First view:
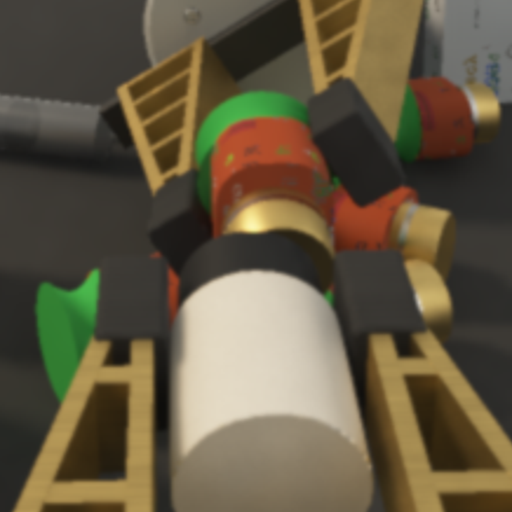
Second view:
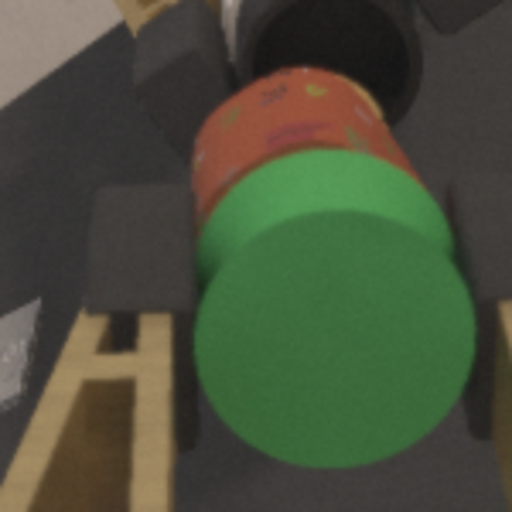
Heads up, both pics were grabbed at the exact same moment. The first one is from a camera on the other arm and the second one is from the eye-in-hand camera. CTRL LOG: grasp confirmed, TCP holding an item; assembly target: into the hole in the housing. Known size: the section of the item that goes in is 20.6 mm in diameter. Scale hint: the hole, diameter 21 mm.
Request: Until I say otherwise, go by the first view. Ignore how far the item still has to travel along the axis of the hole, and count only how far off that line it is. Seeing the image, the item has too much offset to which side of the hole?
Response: The right
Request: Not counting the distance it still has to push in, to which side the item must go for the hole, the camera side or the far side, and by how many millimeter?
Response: To the camera side, 4 mm.
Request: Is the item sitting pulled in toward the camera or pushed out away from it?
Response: Pushed out away from the camera, 4 mm.
